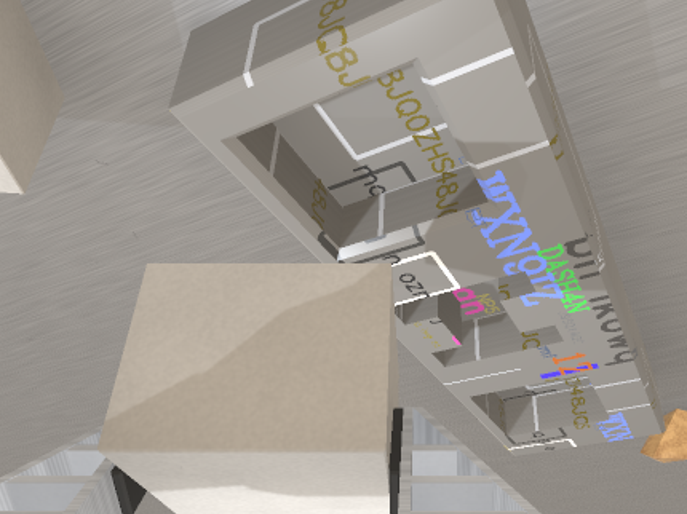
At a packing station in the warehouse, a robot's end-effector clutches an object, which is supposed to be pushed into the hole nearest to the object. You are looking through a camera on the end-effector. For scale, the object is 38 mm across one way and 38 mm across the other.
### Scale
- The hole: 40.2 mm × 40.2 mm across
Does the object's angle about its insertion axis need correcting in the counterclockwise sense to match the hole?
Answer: Yes.
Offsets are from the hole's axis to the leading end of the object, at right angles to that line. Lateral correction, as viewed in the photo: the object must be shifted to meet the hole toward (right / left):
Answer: Right
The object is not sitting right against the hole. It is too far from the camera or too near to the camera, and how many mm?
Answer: Too near to the camera, by 1 mm.
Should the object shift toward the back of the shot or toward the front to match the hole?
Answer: Toward the back
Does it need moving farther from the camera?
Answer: Yes.
